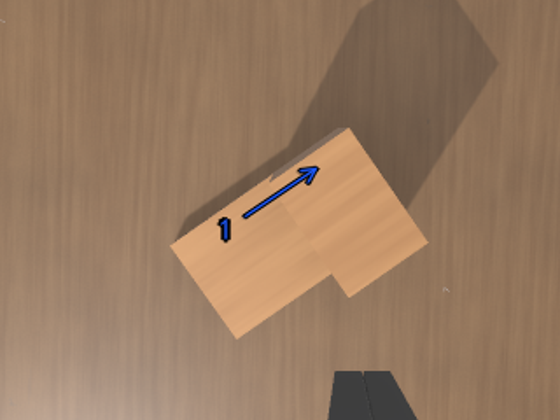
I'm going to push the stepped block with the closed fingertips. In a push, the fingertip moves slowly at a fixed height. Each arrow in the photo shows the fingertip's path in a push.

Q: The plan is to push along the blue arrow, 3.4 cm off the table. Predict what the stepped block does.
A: It slides, and turns clockwise by about 25° (seen from above).
